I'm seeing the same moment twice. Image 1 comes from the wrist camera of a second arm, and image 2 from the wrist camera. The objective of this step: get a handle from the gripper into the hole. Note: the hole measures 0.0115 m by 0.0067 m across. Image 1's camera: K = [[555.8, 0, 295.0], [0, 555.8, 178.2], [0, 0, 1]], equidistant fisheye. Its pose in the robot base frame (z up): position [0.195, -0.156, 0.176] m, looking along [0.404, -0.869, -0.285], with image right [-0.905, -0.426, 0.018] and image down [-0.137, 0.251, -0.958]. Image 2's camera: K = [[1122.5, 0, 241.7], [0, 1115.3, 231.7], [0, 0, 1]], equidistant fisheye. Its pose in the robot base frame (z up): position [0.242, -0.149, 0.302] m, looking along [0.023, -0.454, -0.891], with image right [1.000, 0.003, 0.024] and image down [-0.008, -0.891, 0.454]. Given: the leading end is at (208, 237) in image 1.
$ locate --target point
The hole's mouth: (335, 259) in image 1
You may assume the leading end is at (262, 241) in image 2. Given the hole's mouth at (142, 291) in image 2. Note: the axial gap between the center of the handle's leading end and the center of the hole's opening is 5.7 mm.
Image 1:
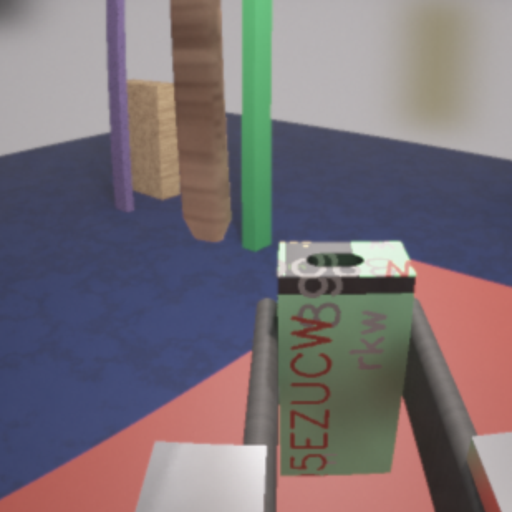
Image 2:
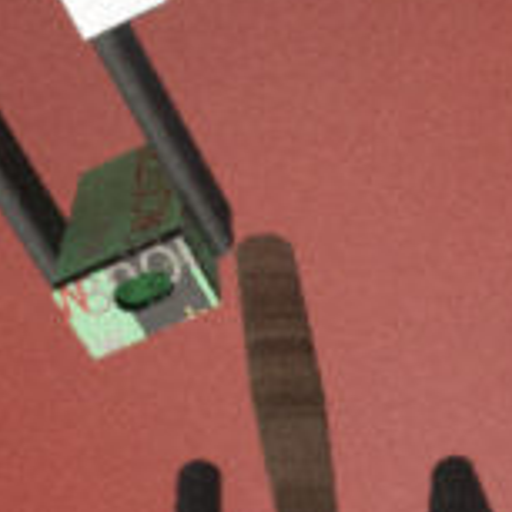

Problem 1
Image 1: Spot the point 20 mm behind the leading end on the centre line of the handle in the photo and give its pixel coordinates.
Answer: (201, 133)
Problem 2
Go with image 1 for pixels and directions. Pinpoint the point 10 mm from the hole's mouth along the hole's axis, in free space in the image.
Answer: (336, 211)
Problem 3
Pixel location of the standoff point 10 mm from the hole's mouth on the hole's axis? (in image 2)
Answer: (140, 321)
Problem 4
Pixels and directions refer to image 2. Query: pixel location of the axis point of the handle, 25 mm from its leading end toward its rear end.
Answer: (274, 316)
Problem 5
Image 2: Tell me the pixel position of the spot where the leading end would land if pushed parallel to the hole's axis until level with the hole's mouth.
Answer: (260, 226)
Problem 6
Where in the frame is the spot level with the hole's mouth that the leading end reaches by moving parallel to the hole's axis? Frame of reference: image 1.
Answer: (209, 264)
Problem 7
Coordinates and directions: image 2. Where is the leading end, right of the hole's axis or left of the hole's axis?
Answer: right
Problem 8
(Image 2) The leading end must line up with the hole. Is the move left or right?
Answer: left
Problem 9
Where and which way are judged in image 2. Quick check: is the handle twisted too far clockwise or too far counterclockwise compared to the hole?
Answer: clockwise
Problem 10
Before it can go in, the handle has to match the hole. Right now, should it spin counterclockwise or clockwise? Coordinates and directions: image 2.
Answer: counterclockwise
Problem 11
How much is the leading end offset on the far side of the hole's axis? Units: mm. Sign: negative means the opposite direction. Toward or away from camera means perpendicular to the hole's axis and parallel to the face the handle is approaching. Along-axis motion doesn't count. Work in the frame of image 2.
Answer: -12.9
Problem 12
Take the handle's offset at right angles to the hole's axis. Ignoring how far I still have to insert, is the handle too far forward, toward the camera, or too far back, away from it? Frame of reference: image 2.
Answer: It's too far forward.
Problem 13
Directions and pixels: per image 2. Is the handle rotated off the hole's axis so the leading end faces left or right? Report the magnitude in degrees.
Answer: 1° left
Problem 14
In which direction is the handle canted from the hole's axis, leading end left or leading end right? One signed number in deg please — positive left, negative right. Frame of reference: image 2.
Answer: 1
